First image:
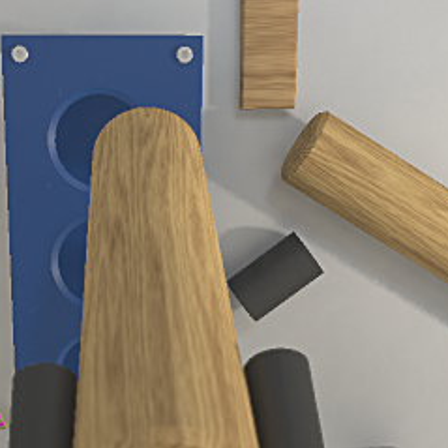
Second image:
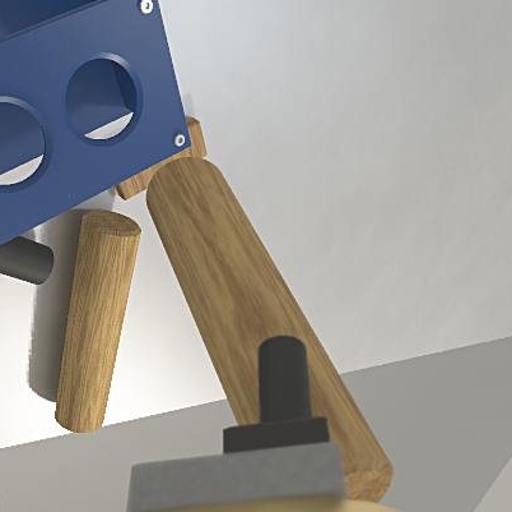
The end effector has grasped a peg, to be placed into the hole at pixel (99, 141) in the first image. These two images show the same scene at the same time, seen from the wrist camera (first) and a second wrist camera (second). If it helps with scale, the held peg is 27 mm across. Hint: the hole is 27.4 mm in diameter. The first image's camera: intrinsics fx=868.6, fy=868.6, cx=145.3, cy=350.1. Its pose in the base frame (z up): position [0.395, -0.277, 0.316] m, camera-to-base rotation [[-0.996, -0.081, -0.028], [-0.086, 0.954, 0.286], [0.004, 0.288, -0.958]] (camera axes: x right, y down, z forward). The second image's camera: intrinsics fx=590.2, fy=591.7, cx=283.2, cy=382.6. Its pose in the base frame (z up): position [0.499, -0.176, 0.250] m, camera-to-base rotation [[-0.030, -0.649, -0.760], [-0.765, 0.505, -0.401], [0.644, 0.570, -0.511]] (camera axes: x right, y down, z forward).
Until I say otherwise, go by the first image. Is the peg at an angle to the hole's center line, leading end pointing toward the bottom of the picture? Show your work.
Leading end at [146, 157]
50 mm back along its center line: [152, 256]
If it were straight, that would be at [147, 177]
The difference has a component of 80.9 px toward the bottom of the picture
At about 5.04 px/mm, that's 80.9 / 5.04 = 16.1 mm
Its back end leans asin(16.1 / 50) = 19° that way, so its leading end points toward the top of the picture
=> No
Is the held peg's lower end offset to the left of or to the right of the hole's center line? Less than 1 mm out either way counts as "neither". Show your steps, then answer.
Leading end at [146, 157], hole at [99, 141]
Gap along the axis ≈ 47.8 mm
Pushed straight in, it lands at [145, 145]
Its miss has a component of 46.2 px to the right
Scale that way ≈ 3.31 px/mm
Offset = 46.2 / 3.31 = 14.0 mm
=> Right
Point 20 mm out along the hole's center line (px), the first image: [96, 145]
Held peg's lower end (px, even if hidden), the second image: [185, 192]
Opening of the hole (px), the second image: [104, 101]
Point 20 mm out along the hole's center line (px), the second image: [133, 121]
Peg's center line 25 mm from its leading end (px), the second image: [207, 237]
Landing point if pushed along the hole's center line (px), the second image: [113, 140]
